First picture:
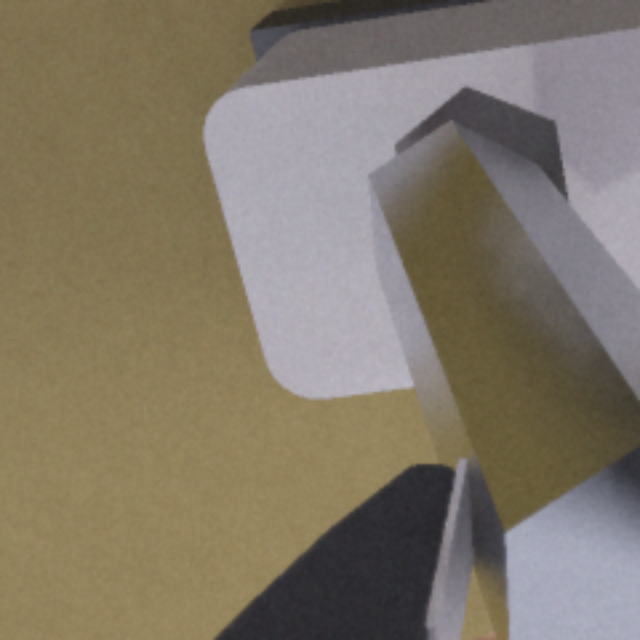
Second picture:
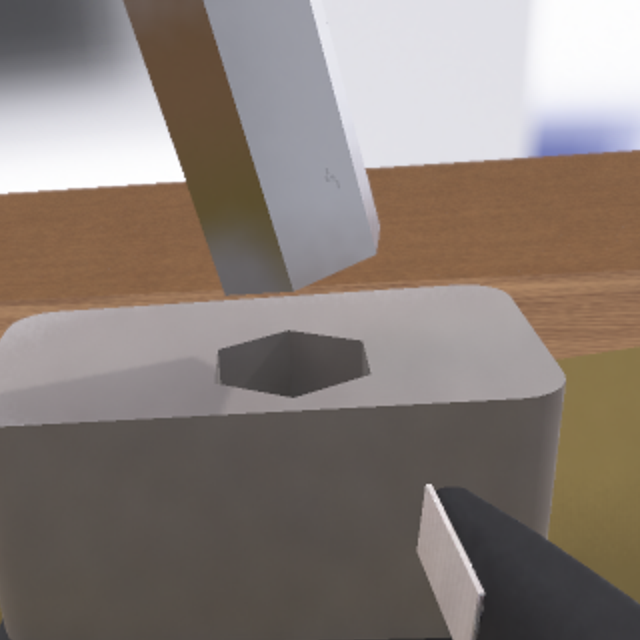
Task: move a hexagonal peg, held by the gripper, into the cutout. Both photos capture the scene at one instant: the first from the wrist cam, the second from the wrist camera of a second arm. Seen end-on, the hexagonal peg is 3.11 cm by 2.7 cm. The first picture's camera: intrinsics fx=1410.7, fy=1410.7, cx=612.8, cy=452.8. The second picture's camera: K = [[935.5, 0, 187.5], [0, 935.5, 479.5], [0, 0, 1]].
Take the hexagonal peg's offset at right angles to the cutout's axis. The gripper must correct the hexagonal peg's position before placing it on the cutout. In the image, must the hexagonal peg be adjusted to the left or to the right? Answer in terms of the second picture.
To the left
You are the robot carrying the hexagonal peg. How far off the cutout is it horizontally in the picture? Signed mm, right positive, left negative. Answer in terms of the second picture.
+3.0 mm
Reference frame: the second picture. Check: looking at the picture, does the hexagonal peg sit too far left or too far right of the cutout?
Too far right
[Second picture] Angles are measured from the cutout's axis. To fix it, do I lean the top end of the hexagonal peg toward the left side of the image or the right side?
Right side
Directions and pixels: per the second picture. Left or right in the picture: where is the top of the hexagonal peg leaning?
Left
